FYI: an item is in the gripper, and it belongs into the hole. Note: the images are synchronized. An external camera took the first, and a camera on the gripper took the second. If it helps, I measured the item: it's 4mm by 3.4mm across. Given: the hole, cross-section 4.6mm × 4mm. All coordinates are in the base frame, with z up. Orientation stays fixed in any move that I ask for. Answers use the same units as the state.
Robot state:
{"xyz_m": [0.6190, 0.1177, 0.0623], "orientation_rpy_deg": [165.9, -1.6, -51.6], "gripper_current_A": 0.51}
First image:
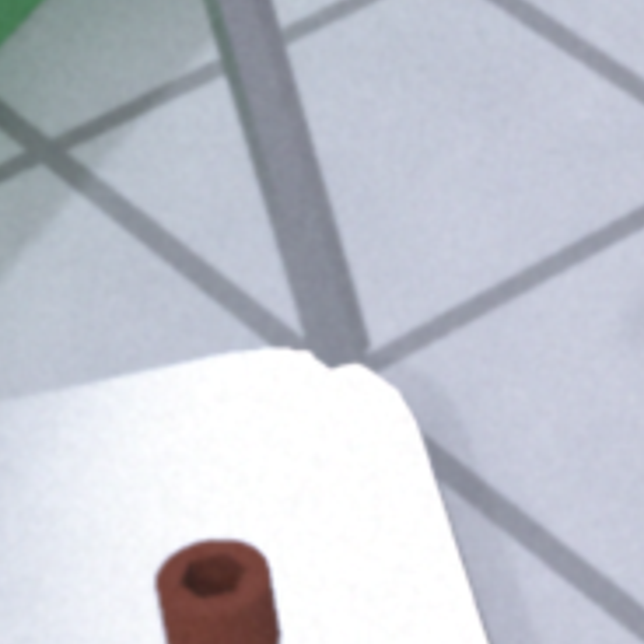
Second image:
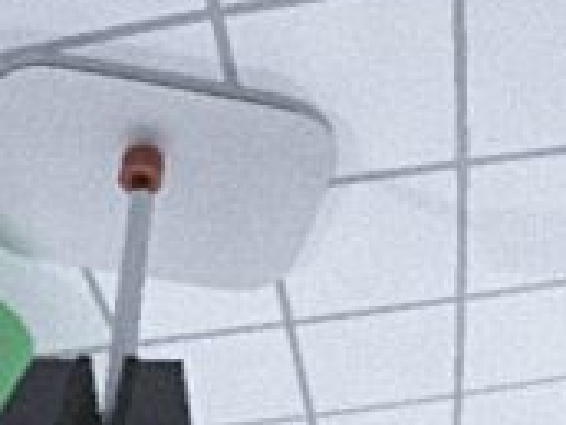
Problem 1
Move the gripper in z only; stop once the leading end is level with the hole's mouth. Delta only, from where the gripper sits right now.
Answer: [0.0000, 0.0000, -0.0162]
